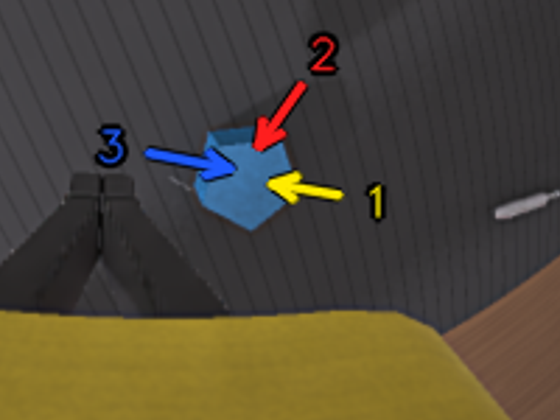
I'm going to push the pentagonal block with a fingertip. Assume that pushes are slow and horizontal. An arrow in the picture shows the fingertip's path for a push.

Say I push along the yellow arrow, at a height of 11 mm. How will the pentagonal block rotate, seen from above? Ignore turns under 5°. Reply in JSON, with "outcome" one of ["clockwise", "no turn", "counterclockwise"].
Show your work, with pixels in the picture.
The push goes from (338, 195) to (273, 183).
In the picture, it goes mostly left.
The center of mass is at (244, 174).
The push's line passes through the center of mass.
Pushing left, through the center of mass, slides it with almost no turn.
Answer: {"outcome": "no turn"}
